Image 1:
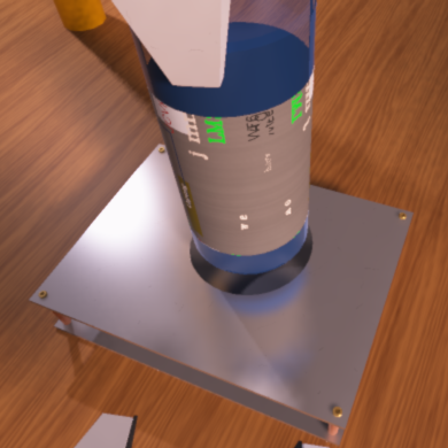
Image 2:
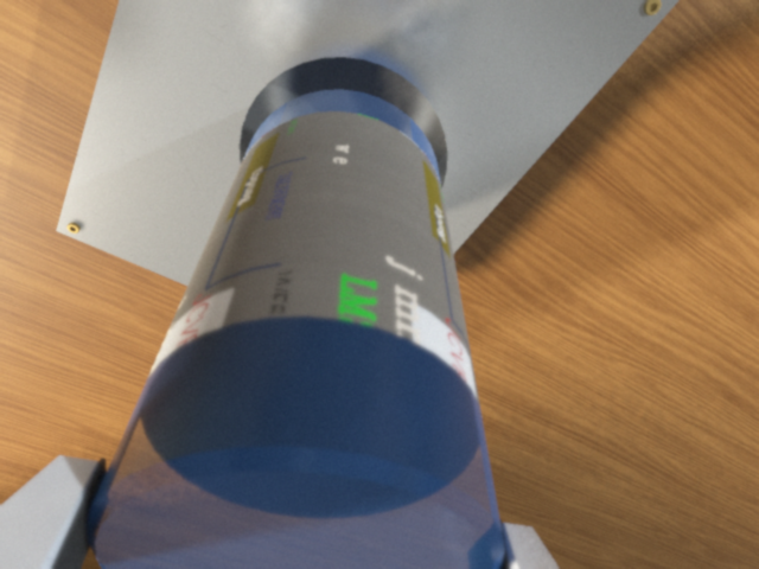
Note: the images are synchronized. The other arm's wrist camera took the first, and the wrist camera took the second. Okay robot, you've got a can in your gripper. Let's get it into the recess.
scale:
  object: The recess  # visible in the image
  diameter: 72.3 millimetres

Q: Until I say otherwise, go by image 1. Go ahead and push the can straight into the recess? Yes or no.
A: Yes. It's lined up and straight, so guide it straight in.
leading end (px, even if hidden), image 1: [250, 228]
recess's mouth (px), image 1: [250, 241]
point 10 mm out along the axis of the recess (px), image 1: [249, 230]
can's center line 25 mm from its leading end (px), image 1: [246, 198]
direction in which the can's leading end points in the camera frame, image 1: [0.03, 0.58, 0.82]
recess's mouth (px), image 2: [344, 165]
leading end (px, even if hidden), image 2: [342, 184]
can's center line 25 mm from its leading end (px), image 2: [338, 225]
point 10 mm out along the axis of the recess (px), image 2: [342, 179]
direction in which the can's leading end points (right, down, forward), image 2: [0.00, -0.65, 0.76]
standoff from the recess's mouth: 1.15 cm
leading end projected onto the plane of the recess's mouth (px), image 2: [344, 167]
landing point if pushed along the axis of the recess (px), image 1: [252, 241]
